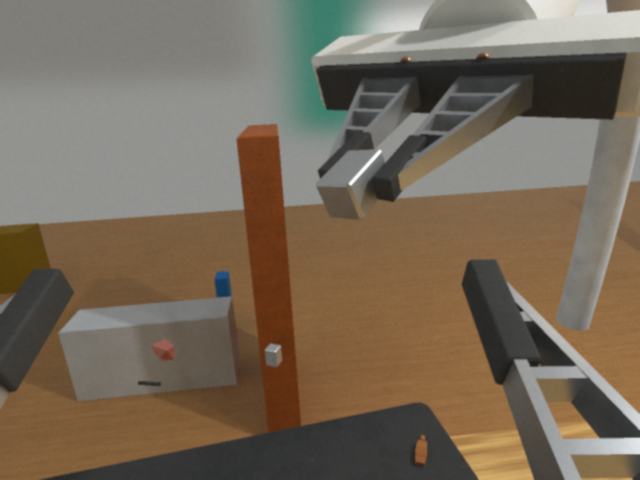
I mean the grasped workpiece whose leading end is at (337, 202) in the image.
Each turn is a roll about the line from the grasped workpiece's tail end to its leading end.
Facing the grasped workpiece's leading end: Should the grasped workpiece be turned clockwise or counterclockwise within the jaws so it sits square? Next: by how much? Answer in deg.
8.0° clockwise

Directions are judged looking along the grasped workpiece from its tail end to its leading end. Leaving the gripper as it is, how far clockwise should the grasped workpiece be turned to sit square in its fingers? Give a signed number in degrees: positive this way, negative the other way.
-8.0
